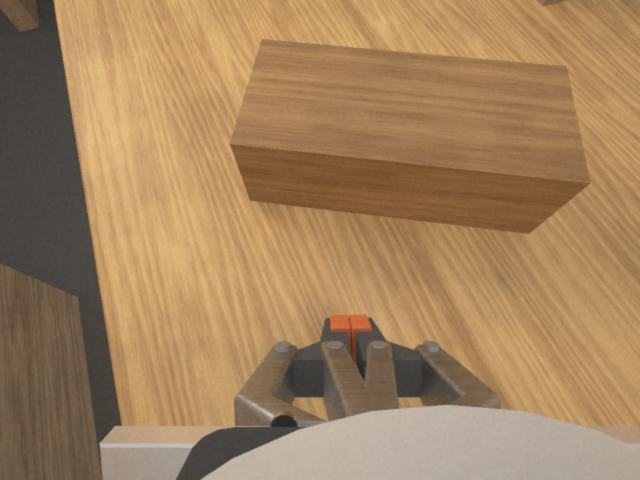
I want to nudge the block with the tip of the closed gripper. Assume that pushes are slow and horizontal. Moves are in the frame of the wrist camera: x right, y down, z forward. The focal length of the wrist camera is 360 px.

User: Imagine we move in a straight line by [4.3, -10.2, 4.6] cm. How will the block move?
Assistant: It slides, and turns counterclockwise by about 20° (seen from above).

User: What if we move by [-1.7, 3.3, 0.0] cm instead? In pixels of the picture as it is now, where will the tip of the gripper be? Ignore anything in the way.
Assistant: [303, 417]

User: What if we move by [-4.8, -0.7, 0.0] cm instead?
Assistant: [225, 314]

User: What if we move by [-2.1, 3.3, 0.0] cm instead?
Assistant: [294, 417]

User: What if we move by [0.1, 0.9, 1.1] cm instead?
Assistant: [349, 346]
